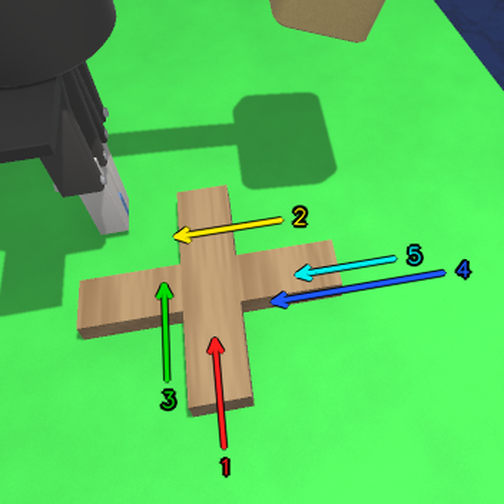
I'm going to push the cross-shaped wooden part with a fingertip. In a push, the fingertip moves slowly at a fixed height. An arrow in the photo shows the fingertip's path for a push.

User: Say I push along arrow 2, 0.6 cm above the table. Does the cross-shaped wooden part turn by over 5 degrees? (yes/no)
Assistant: yes
